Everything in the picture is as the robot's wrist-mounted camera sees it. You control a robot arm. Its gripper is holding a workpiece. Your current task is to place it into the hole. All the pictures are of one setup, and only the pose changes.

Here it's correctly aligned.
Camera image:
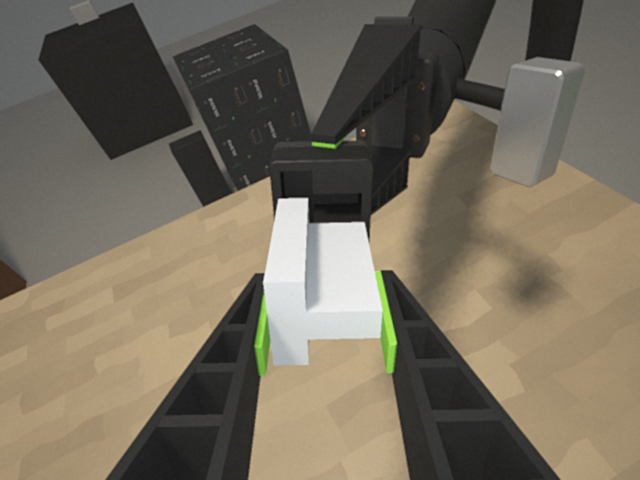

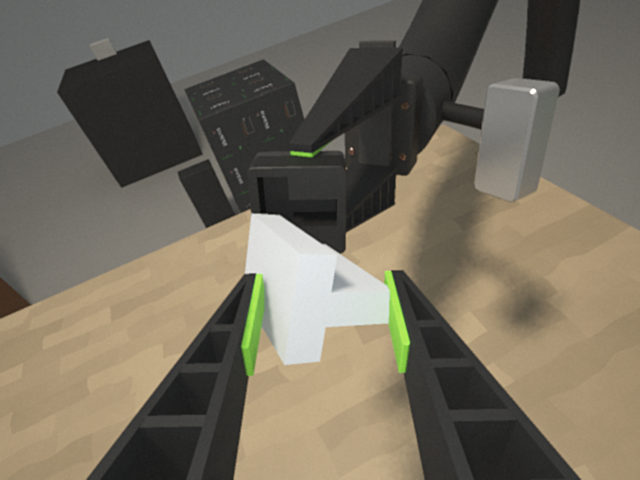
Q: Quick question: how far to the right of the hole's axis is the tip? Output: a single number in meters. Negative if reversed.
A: -0.0018
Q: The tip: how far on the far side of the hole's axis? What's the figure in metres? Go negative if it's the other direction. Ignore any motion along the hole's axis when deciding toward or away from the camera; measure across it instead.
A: +0.0053
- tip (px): (287, 256)
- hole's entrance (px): (298, 213)

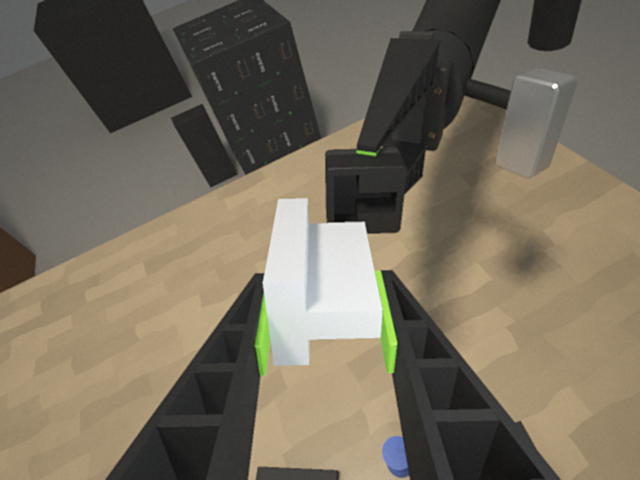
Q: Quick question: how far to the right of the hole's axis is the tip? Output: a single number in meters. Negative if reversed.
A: -0.0203
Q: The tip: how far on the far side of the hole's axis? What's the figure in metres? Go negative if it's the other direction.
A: -0.0271
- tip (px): (322, 235)
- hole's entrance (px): (365, 203)

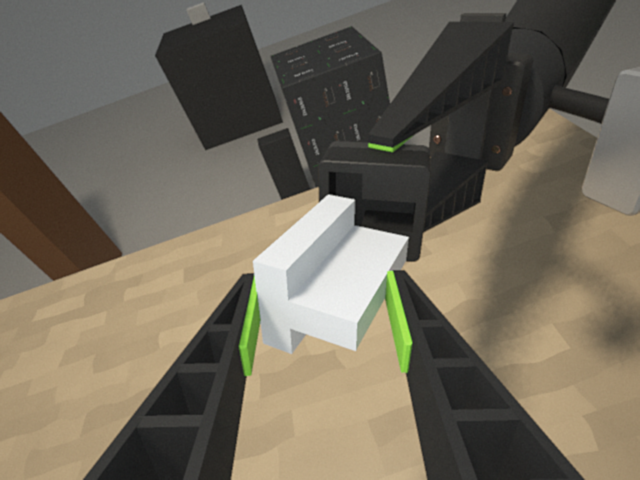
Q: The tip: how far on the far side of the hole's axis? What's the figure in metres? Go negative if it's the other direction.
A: +0.0039
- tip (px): (366, 240)
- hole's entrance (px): (370, 214)

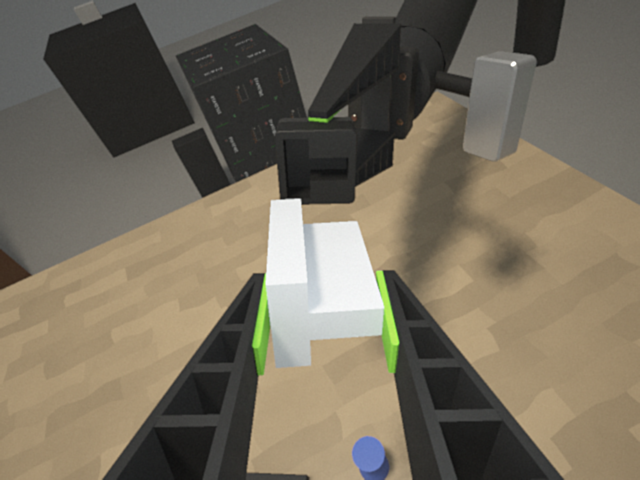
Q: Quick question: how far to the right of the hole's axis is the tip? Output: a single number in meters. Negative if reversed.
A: -0.0003
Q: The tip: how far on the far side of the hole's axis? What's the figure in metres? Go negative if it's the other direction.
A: -0.0026
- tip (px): (315, 235)
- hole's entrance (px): (316, 169)

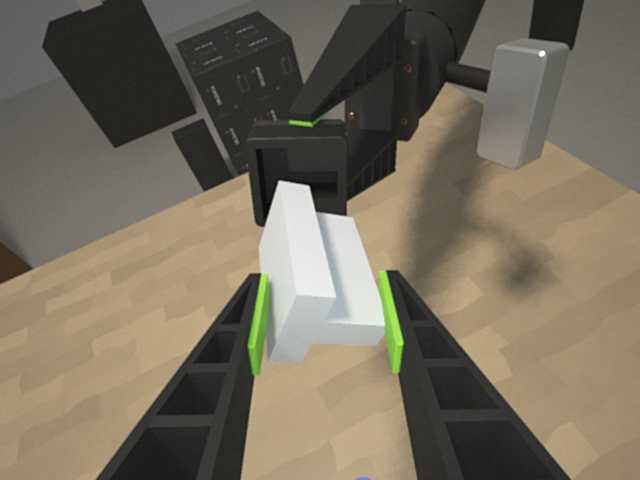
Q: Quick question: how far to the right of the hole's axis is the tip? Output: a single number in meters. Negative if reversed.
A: +0.0056
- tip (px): (309, 222)
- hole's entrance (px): (298, 185)

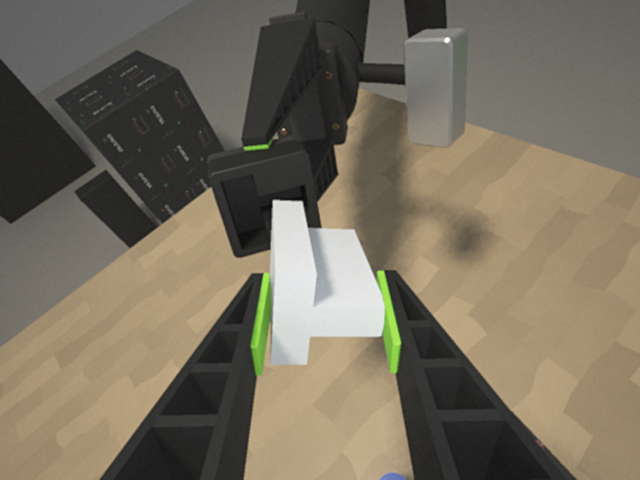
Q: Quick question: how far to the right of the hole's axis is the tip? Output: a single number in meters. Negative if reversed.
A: +0.0100
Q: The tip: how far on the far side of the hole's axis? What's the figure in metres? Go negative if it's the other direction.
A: +0.0055
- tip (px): (312, 240)
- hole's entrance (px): (270, 207)

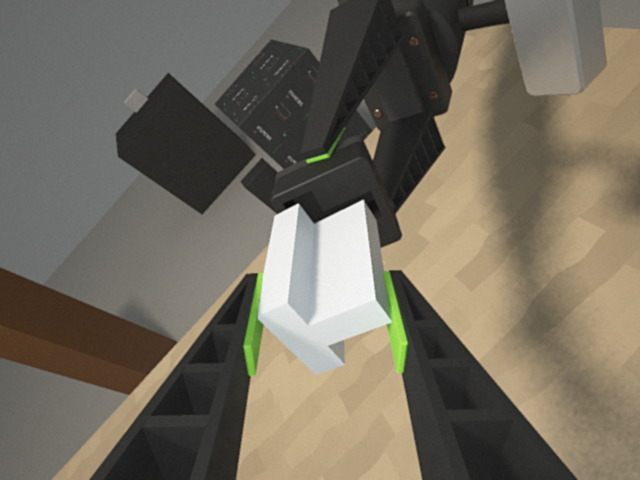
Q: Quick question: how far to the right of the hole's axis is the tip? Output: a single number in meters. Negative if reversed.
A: -0.0024
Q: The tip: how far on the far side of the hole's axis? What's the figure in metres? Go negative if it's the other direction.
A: -0.0048
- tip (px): (332, 228)
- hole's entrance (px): (338, 220)
